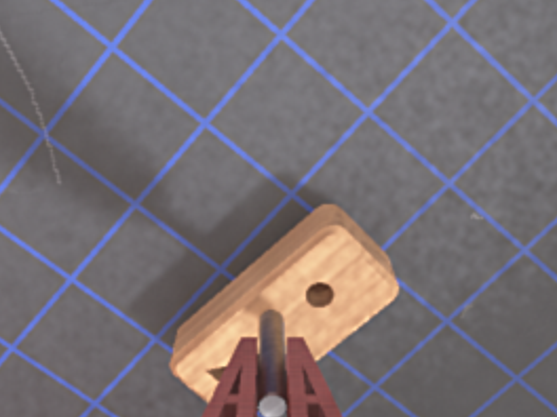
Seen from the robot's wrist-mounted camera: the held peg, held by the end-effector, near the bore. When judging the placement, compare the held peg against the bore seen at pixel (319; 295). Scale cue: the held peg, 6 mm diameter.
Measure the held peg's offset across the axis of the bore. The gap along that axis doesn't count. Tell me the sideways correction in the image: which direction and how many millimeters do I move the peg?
Right, 11.8 mm

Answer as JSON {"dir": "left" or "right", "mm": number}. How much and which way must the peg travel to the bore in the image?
{"dir": "right", "mm": 11.8}

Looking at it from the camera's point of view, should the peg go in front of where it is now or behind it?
front

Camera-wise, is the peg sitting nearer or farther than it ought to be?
farther

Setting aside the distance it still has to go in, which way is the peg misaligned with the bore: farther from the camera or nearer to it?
Farther
